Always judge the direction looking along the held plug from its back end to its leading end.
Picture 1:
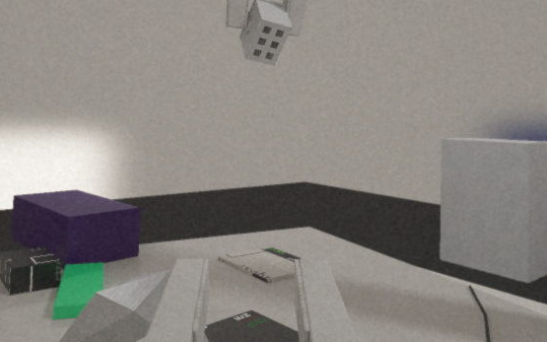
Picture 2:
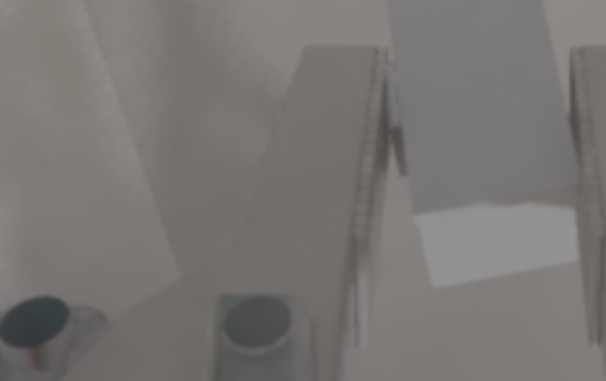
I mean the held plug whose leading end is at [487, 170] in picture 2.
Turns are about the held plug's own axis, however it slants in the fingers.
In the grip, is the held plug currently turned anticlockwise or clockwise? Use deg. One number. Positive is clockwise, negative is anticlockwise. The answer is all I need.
-9
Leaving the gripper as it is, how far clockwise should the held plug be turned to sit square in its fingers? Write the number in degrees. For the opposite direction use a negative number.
9
